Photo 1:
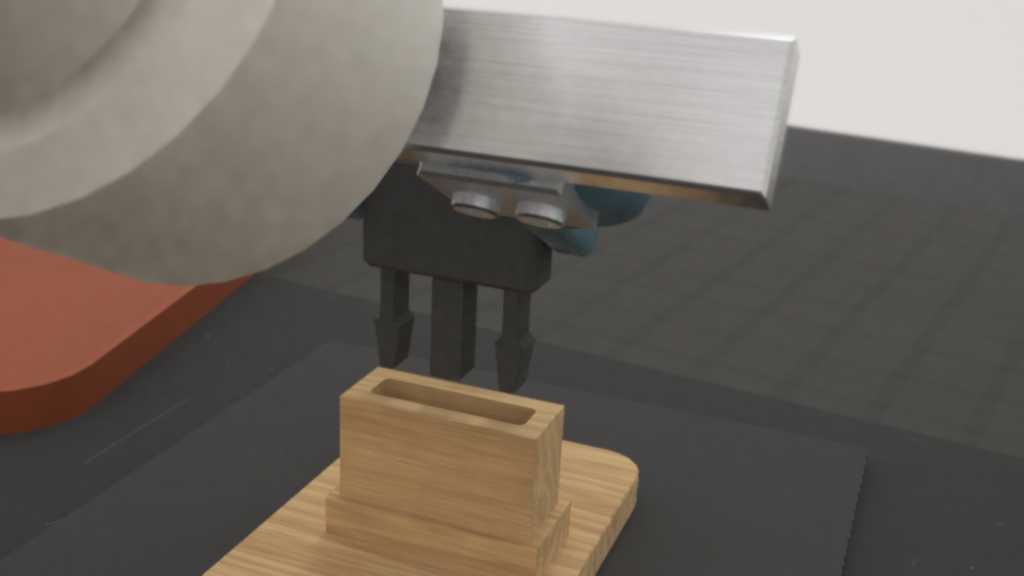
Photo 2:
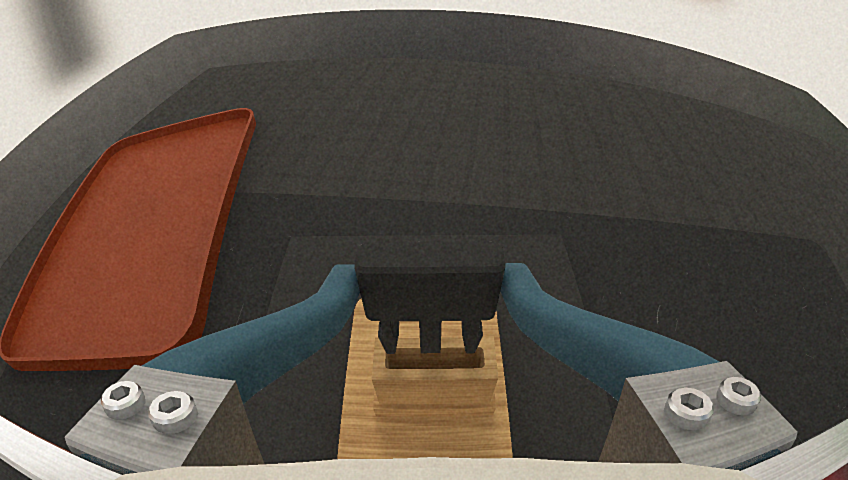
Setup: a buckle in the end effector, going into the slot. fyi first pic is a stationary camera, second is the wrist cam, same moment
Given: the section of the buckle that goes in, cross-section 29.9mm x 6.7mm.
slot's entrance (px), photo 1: (452, 400)
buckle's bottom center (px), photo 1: (452, 373)
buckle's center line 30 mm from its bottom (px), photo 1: (457, 216)
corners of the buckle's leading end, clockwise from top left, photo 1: (378, 365), (394, 353), (527, 380), (513, 394)
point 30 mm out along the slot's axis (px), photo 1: (457, 244)
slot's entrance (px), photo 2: (434, 358)
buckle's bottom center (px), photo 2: (430, 344)
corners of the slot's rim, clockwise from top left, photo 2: (385, 347), (483, 346), (485, 367), (384, 368)
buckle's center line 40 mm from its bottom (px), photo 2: (429, 255)
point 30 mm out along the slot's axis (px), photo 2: (435, 301)
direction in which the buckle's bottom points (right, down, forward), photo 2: [0.01, 0.70, 0.71]
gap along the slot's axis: 4.3 mm
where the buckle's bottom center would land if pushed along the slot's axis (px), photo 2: (430, 351)
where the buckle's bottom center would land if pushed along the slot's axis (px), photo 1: (451, 394)
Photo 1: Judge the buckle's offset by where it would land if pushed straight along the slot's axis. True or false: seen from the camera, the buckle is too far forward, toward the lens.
False
